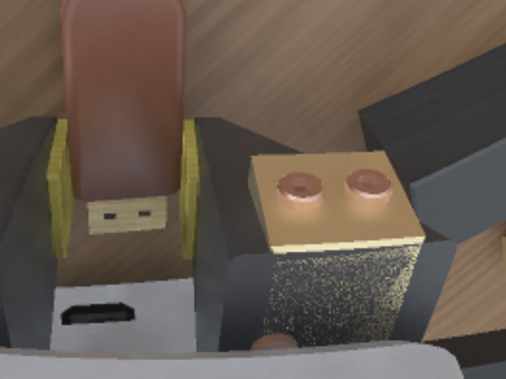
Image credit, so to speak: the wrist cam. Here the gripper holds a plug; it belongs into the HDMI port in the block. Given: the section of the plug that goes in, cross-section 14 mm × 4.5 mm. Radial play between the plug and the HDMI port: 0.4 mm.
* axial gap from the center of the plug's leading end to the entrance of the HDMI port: 20.9 mm
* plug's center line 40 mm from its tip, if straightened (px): [123, 29]
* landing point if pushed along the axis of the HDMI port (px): [127, 299]
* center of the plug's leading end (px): [126, 224]
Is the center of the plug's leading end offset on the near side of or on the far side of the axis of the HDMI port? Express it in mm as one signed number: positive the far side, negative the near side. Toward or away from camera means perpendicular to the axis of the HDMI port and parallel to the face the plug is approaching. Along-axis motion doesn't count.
+3.7
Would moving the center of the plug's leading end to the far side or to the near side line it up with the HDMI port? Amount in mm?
near side, 3.7 mm
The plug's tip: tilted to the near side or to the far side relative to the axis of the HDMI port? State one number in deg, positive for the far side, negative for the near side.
0
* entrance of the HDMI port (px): [97, 313]
